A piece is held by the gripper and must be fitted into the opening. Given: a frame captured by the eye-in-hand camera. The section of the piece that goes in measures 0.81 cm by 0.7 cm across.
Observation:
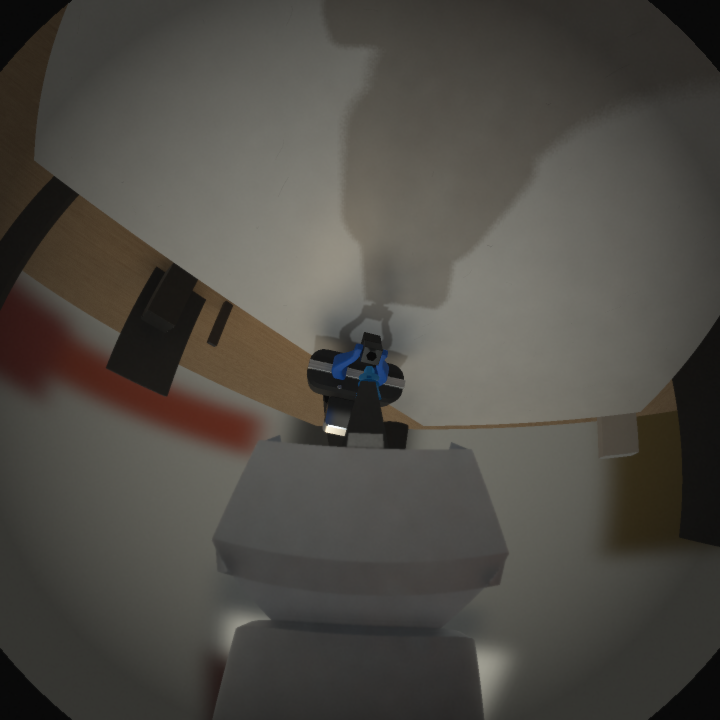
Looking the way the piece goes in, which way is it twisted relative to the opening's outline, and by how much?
Counterclockwise, 13°
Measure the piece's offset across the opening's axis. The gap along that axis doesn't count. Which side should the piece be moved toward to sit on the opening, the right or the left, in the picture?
right
